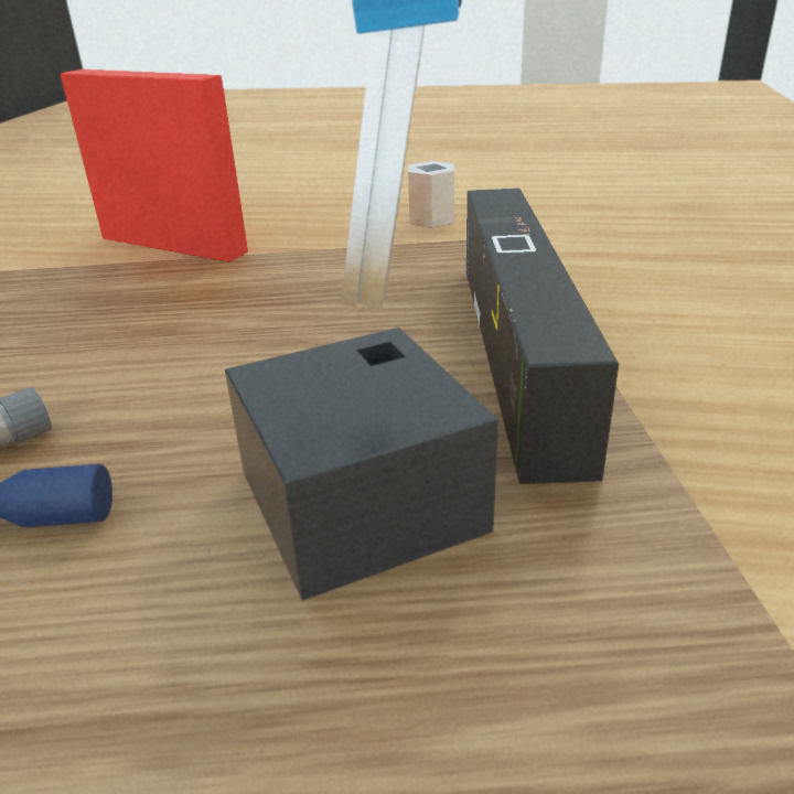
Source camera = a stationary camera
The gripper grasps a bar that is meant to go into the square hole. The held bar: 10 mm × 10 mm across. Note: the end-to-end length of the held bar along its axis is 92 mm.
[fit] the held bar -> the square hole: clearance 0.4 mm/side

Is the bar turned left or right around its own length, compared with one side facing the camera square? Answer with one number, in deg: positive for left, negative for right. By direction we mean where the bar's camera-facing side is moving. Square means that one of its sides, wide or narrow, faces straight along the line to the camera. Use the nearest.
+5.4

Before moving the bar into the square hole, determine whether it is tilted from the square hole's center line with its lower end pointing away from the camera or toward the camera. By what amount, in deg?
toward, 2.7°

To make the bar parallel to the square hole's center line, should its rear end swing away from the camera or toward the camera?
toward

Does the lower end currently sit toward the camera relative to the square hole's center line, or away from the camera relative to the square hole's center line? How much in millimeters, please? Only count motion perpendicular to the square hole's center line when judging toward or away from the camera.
toward, 12.8 mm

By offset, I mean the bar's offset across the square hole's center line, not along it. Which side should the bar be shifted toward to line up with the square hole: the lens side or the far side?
the far side

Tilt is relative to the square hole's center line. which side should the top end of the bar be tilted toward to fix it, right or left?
left

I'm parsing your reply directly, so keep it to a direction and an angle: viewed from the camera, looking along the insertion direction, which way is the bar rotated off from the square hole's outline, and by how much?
clockwise 30.8°

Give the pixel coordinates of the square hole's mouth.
(380, 353)

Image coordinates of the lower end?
(363, 301)

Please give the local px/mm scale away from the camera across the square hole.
1.7

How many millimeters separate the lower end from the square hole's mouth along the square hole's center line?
22.1 mm

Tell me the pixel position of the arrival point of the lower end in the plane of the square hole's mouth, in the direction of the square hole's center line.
(368, 377)

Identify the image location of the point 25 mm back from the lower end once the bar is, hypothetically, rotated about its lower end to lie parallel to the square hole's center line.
(357, 202)
